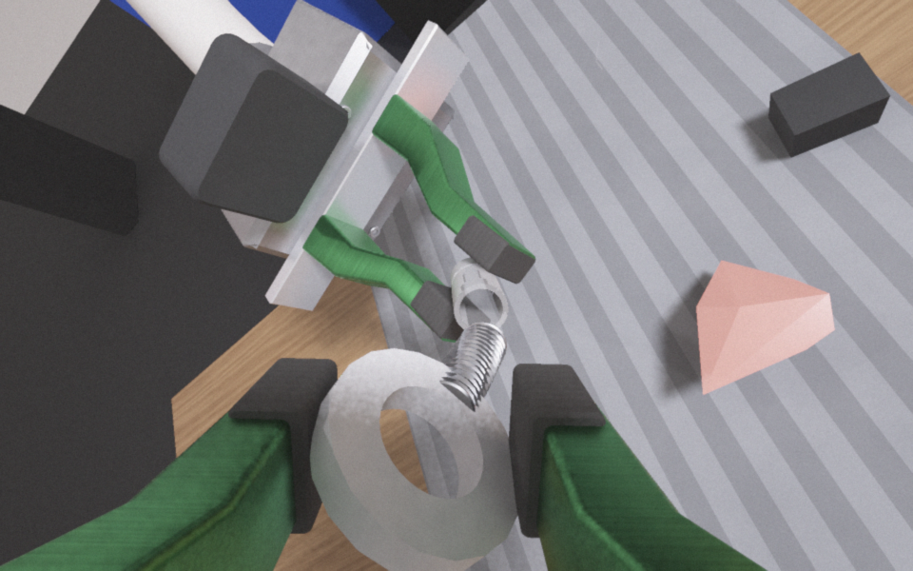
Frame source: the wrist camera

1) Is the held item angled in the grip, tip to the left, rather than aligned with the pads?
No
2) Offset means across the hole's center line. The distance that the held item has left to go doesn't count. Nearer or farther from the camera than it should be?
farther
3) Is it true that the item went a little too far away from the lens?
Yes
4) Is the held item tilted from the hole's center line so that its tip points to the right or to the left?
Right
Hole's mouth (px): (481, 309)
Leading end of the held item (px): (484, 342)
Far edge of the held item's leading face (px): (490, 362)
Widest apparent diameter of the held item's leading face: 46 px
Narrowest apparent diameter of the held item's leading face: 39 px
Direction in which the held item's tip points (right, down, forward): [0.31, -0.32, 0.89]
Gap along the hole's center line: 13.9 mm
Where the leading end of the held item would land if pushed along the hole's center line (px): (478, 318)
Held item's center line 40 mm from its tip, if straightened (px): (518, 473)
